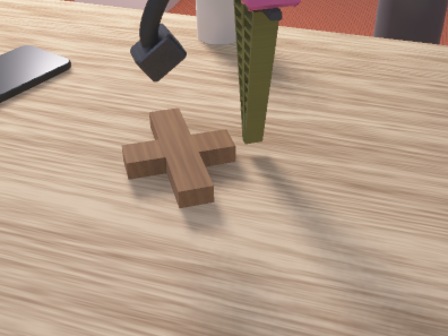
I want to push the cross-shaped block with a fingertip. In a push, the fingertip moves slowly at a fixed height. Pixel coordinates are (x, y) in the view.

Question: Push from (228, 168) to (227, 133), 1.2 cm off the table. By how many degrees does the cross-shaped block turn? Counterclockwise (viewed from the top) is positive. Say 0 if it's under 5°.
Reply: 28
